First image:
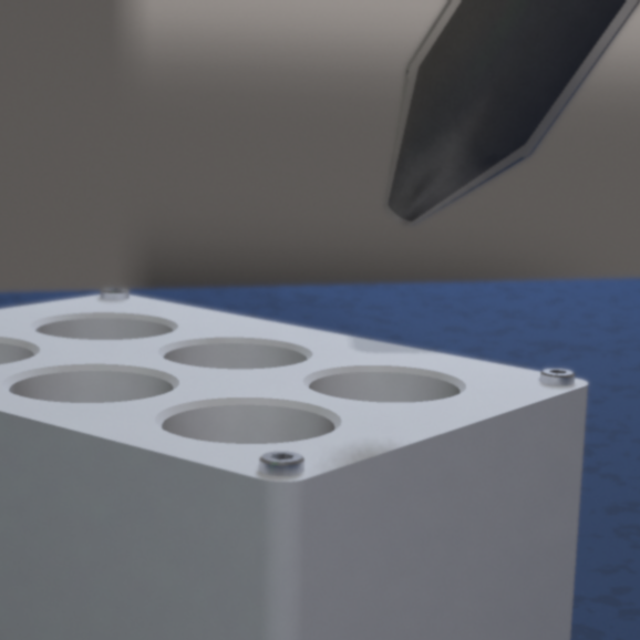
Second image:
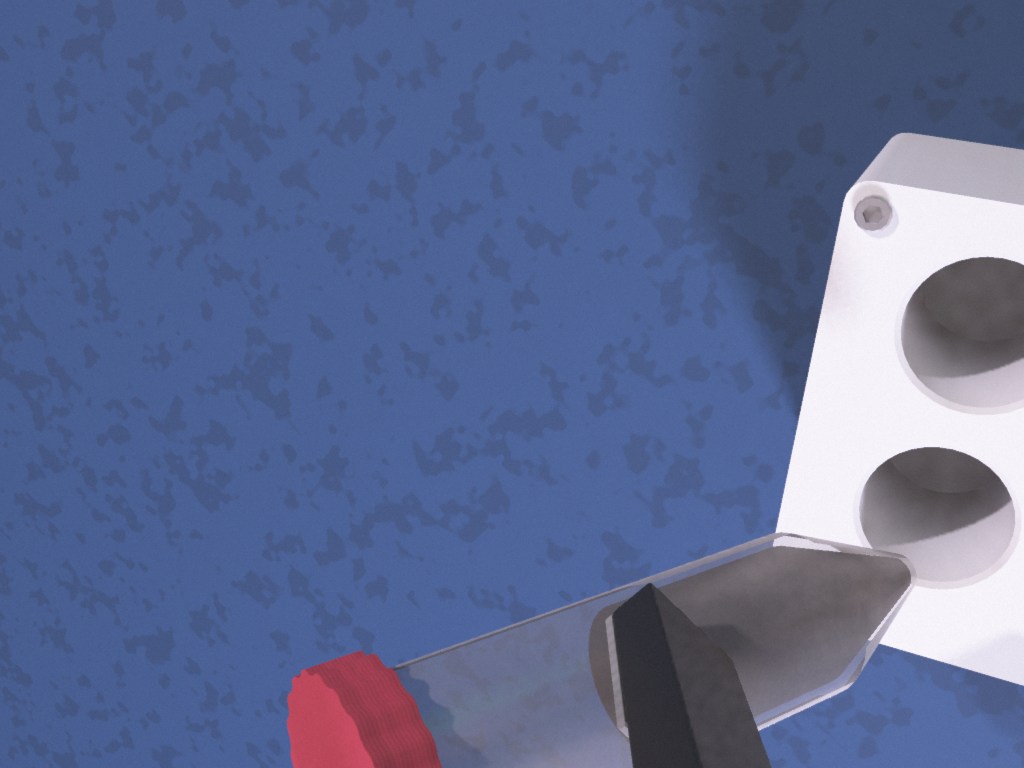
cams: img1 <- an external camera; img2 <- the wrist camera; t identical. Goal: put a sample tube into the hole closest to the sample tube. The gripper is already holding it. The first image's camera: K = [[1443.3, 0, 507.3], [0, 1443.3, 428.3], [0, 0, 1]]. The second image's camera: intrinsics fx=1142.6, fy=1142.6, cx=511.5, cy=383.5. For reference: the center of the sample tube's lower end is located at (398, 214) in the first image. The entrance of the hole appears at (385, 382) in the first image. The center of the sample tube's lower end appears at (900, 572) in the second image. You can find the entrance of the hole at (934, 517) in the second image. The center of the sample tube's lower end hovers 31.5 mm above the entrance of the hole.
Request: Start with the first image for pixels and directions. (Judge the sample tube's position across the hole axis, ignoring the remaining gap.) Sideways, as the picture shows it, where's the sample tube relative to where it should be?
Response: Too far right
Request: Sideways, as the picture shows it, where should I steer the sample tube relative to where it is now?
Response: Further left
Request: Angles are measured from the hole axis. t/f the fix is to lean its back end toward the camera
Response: false
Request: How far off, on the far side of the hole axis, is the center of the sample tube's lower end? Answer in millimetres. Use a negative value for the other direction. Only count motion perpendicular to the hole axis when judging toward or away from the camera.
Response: -5.0
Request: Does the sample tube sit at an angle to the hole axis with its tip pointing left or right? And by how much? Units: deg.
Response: Left, 30 degrees
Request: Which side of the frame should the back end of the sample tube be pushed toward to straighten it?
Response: Left
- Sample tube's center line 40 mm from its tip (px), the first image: (527, 25)
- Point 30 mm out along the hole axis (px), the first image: (390, 219)
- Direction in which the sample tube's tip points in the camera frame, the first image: [-0.55, 0.71, 0.44]
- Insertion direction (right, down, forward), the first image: [-0.05, 0.97, 0.25]
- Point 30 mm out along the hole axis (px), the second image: (923, 591)
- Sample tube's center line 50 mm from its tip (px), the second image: (666, 667)
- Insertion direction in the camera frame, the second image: [0.39, -0.31, 0.87]
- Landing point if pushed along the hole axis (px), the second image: (915, 497)
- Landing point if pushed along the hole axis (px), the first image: (392, 389)
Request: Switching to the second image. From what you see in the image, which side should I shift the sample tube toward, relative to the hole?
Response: The right
